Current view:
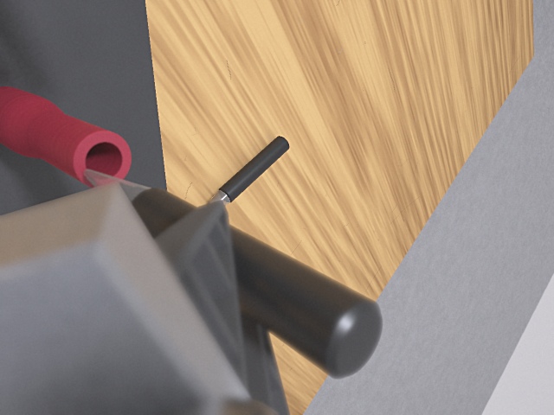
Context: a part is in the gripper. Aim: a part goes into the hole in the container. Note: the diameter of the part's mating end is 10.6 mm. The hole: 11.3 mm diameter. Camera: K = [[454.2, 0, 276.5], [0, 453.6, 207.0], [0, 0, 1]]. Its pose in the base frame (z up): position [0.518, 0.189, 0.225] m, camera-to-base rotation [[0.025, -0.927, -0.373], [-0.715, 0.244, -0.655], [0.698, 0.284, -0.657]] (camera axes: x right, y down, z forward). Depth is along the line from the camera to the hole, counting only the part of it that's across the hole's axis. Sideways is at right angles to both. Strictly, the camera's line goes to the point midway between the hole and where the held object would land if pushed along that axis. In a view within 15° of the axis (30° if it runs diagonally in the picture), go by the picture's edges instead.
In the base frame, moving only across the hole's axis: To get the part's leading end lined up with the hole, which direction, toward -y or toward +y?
-y
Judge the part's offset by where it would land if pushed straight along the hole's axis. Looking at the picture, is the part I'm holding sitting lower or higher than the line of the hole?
lower
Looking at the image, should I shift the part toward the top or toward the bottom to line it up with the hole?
Shift it toward the top of the image.
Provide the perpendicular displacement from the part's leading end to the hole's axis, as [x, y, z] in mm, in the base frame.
[2.2, -5.8, 0.0]
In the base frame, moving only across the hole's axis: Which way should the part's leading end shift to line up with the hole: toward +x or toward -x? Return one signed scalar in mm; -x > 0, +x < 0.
-2
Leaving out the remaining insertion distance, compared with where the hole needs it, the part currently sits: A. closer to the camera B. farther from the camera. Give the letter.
A
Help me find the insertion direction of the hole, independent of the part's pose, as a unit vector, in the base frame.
[0.00, 0.00, -1.00]
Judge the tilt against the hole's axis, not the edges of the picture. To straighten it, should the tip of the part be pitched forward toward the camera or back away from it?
The tip should be pitched forward toward the camera.
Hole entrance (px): x=104, y=160
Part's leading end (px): x=87, y=172
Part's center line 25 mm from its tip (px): x=126, y=197
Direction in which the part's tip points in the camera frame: [-0.67, -0.29, 0.68]
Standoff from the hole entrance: 1 mm
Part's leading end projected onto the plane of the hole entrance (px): x=85, y=171
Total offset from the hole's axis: 6 mm
